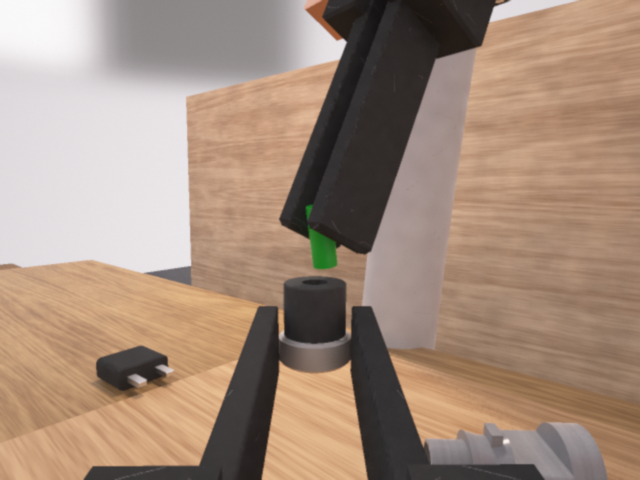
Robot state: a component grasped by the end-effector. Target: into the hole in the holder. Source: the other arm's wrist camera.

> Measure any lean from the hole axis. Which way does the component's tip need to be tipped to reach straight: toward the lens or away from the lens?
Toward the lens, by 6.8°.
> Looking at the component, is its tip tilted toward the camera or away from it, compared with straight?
away
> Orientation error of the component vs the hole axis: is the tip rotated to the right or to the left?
right
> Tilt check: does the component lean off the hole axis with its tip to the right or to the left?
right
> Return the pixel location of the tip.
[325, 265]
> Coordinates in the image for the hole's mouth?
[314, 282]
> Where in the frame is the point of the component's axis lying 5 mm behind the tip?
[323, 249]
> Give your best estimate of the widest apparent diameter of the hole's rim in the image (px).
26 px
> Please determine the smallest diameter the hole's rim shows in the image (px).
5 px
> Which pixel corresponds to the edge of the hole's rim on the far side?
[315, 279]
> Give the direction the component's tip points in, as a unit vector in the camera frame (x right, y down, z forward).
[0.11, 0.97, 0.23]
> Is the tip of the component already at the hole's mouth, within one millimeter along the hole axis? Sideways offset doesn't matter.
no
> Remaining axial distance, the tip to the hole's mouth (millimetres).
5 mm
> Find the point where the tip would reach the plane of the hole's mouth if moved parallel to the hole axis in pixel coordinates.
[325, 282]
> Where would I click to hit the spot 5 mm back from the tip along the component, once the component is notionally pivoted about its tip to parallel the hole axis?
[325, 248]
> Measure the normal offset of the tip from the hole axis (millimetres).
3 mm
